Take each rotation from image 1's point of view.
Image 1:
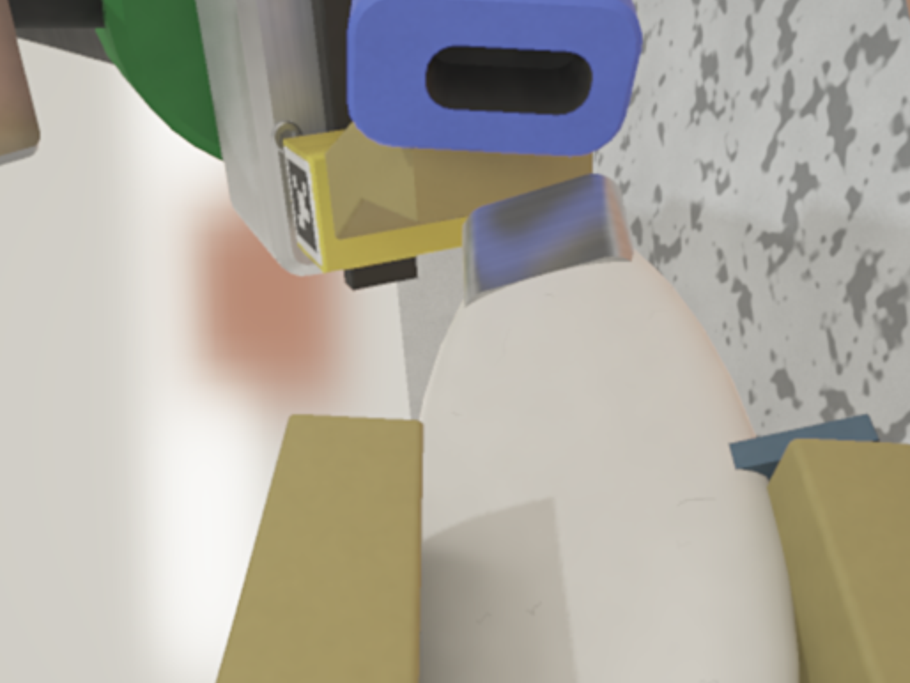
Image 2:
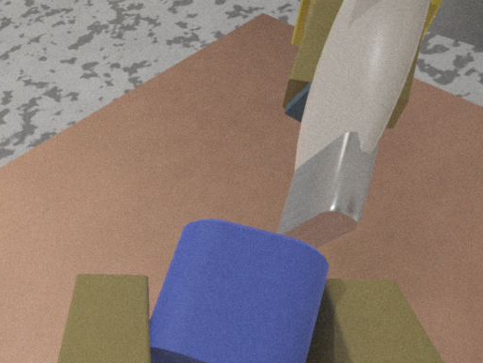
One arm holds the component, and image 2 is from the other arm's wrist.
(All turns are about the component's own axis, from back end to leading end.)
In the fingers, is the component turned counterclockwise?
yes

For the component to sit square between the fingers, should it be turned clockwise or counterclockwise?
clockwise
